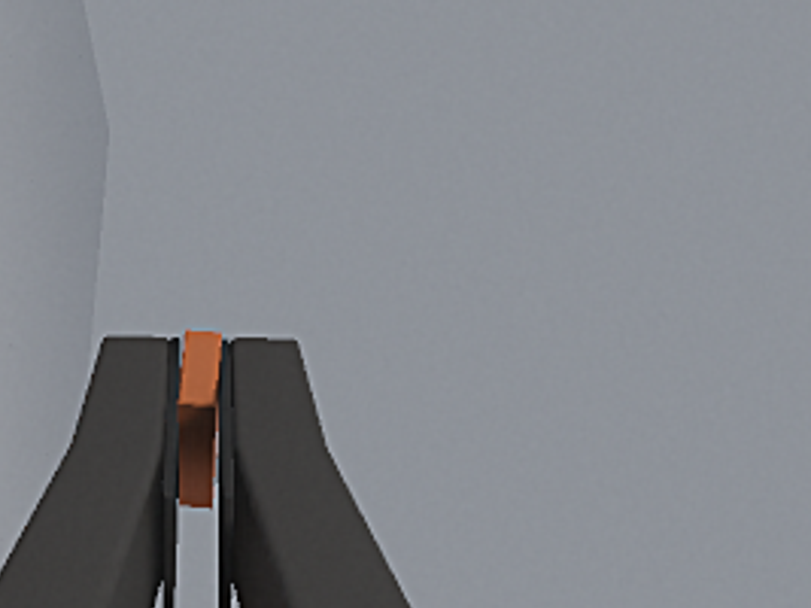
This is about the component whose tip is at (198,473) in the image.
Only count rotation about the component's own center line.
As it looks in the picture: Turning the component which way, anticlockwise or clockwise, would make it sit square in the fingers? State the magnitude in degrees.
3.7° anticlockwise
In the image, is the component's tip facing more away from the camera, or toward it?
away
